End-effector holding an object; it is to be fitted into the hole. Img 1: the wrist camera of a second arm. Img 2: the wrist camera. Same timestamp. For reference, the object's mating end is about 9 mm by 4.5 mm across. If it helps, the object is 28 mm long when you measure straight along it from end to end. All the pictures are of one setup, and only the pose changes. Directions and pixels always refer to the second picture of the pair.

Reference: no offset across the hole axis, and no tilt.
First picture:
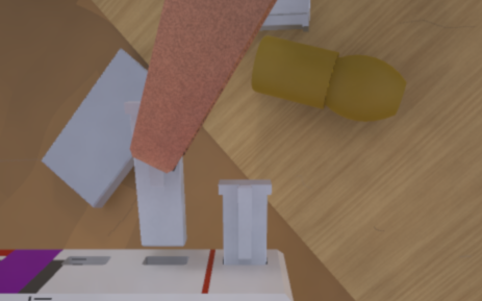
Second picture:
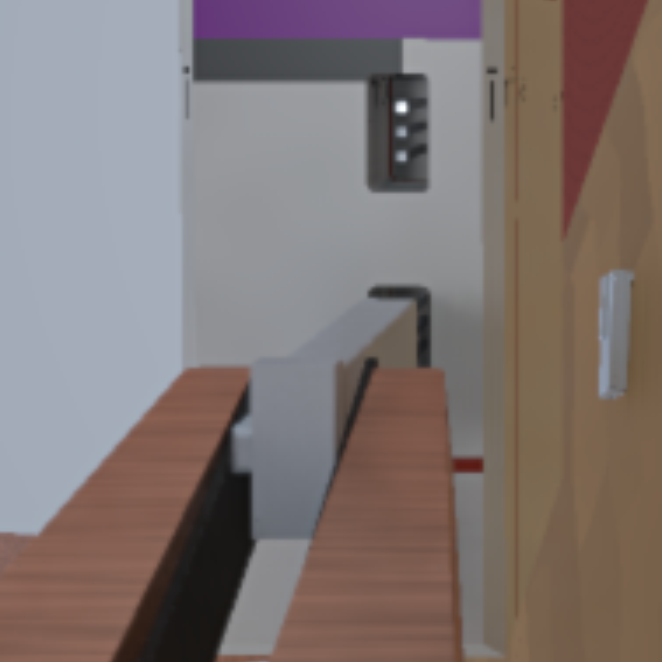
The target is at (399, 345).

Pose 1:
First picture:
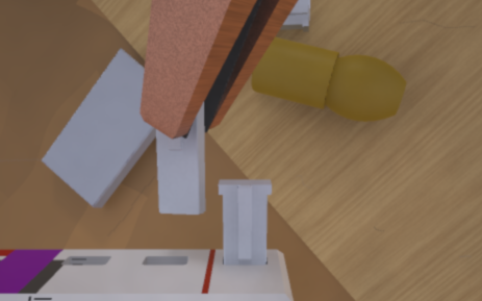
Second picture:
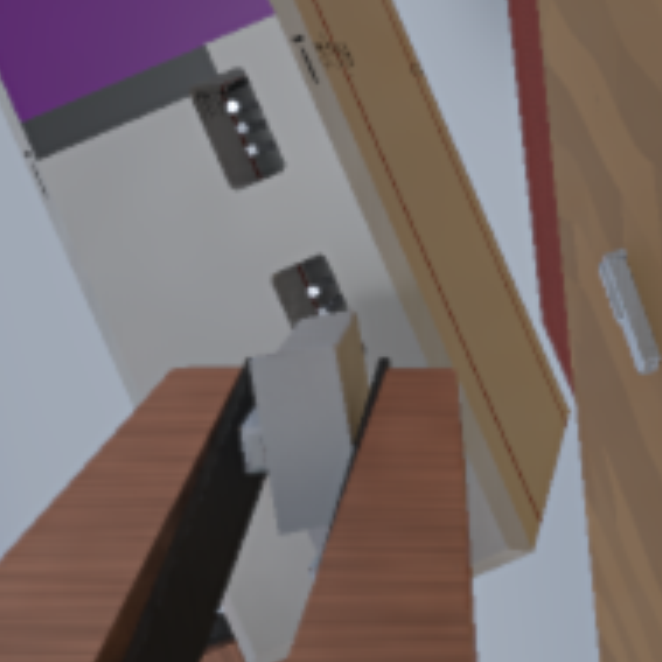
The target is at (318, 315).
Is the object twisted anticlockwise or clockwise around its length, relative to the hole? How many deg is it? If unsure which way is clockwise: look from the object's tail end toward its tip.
clockwise, 13.7°
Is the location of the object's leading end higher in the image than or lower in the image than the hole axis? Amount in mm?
lower, 2.6 mm
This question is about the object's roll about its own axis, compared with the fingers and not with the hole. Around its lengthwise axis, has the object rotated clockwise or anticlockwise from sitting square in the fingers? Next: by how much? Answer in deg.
anticlockwise, 9.8°

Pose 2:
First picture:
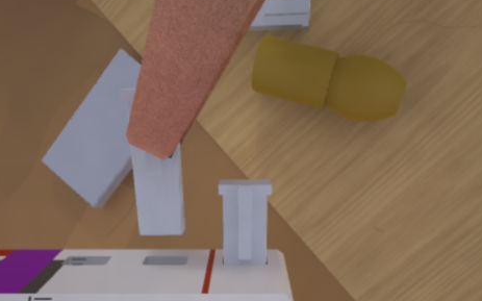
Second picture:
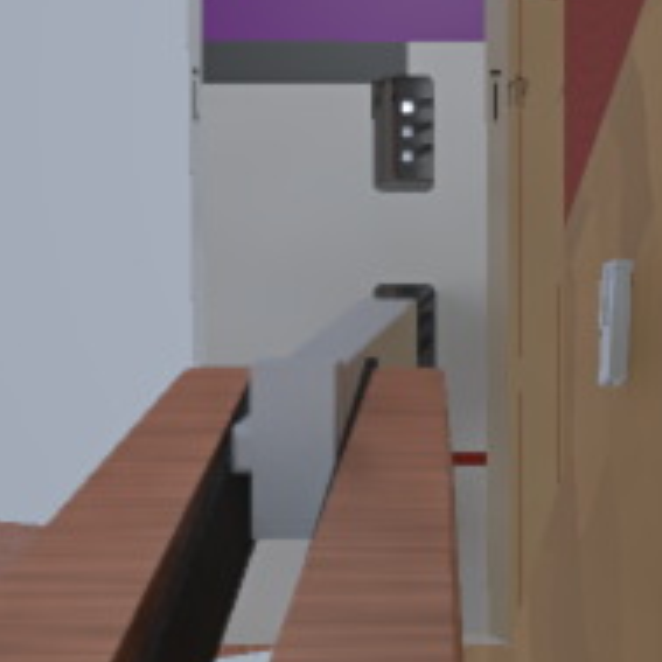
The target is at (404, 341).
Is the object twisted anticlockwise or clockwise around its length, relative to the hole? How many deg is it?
0.0°
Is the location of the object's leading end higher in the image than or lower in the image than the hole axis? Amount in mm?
higher, 0.2 mm
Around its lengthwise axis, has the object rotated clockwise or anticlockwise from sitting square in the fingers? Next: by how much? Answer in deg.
0.0°

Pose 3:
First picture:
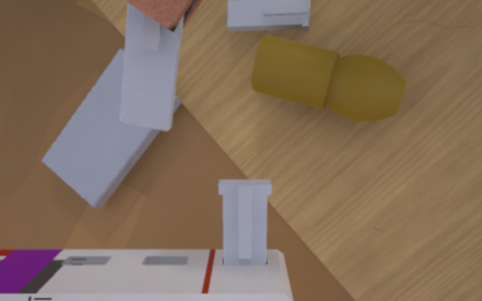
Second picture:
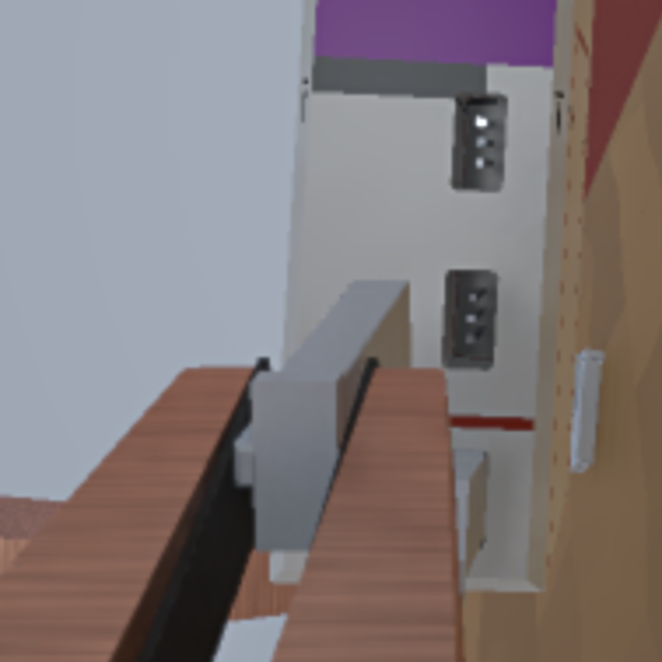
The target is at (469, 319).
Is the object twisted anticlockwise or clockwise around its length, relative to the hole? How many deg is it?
anticlockwise, 2.6°
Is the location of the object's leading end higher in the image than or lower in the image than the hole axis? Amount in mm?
higher, 1.4 mm
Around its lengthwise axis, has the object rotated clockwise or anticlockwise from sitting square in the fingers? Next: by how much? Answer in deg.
clockwise, 0.2°

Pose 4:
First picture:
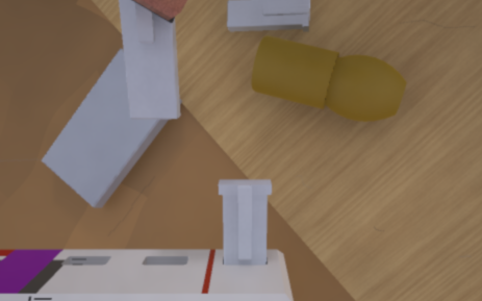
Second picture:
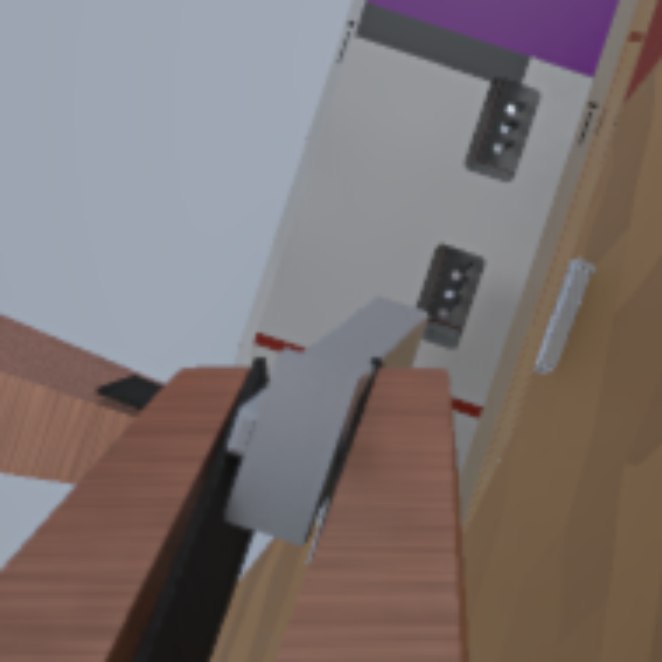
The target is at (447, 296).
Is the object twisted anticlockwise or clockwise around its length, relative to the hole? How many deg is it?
0.0°
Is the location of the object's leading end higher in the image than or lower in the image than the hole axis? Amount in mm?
0.0 mm
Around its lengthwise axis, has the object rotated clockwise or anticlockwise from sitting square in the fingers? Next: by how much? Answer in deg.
clockwise, 18.4°

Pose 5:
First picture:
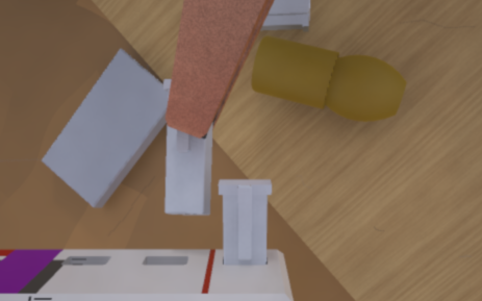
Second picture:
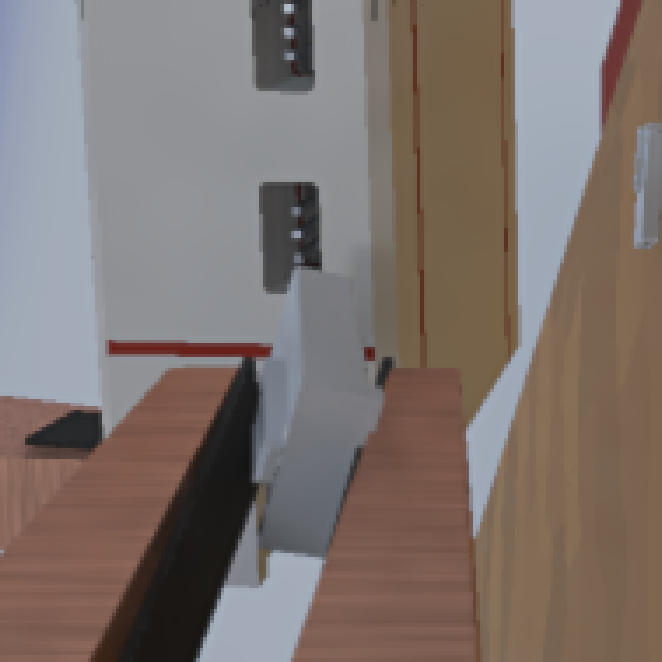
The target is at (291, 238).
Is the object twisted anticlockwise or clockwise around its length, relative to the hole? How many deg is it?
clockwise, 16.6°
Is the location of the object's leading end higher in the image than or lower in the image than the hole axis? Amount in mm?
lower, 4.6 mm
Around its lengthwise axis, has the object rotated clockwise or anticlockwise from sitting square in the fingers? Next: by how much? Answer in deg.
clockwise, 16.5°
